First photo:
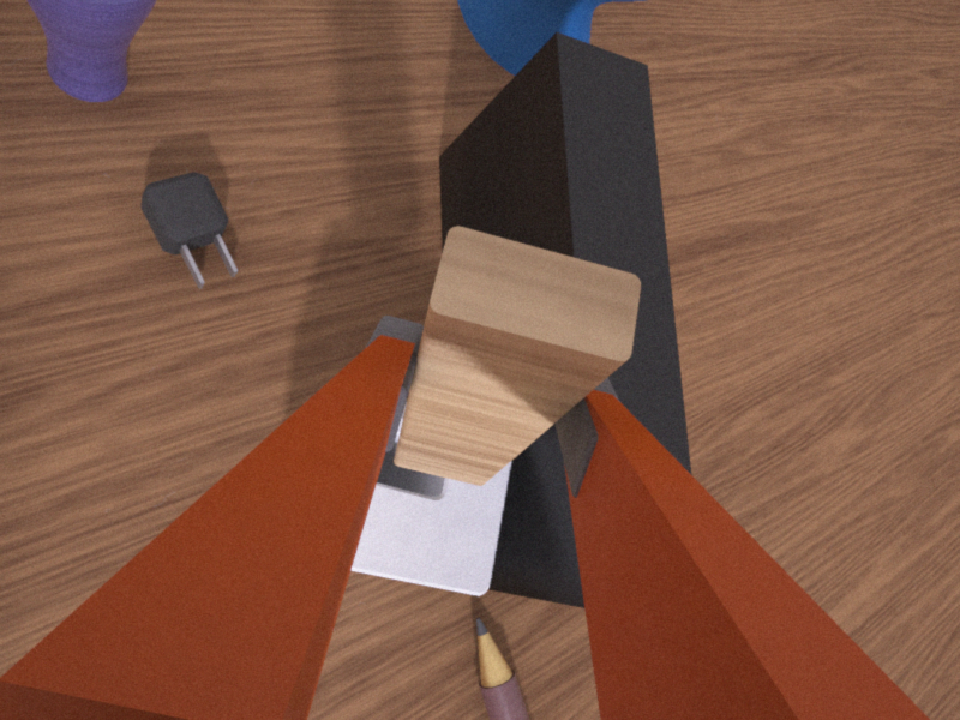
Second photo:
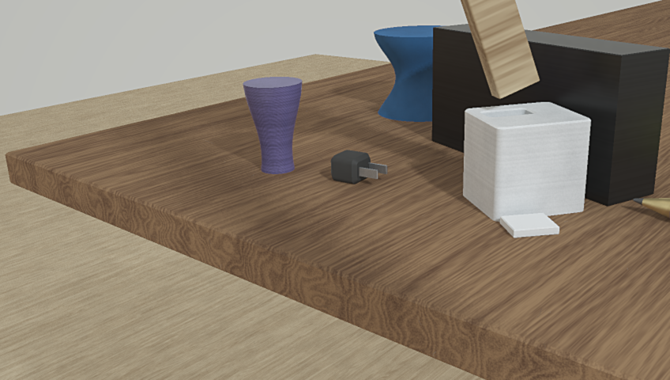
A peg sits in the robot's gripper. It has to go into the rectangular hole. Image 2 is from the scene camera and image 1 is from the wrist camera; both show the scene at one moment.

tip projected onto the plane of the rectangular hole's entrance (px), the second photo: (514, 110)
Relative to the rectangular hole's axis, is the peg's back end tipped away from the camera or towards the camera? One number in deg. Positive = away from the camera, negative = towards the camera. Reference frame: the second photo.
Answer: -8
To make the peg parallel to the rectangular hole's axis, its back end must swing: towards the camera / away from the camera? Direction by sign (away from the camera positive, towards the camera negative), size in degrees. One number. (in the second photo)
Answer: 8
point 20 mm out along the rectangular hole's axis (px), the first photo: (430, 458)
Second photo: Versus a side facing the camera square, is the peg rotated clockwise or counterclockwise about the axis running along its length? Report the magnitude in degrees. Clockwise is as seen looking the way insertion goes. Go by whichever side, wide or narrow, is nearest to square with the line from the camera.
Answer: 20 degrees counterclockwise
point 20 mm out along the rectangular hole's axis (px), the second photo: (509, 81)
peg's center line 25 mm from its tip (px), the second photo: (504, 51)
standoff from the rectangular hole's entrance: 14.9 mm
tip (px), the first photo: (443, 454)
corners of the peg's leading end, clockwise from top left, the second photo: (491, 95), (530, 76), (540, 80), (499, 99)
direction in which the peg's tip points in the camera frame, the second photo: [0.38, 0.86, 0.35]
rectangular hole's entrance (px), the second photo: (507, 112)
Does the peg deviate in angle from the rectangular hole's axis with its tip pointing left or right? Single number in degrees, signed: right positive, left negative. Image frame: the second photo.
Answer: 19
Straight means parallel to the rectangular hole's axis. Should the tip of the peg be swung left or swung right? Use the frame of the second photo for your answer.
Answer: It should be swung left.
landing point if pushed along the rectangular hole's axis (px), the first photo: (423, 457)
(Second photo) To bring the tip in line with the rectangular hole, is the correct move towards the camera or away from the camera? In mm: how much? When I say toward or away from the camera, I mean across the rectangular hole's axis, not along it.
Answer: 5.7 mm towards
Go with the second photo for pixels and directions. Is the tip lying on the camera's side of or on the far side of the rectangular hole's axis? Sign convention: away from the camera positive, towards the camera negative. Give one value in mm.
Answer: 5.7
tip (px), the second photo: (515, 87)
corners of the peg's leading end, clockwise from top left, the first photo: (403, 421), (493, 443), (484, 487), (392, 464)
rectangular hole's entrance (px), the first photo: (404, 462)
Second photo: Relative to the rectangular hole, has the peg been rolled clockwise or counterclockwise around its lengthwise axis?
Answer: clockwise
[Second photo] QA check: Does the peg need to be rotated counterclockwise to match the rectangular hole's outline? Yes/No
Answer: Yes
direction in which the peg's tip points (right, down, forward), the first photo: [-0.16, 0.32, 0.93]
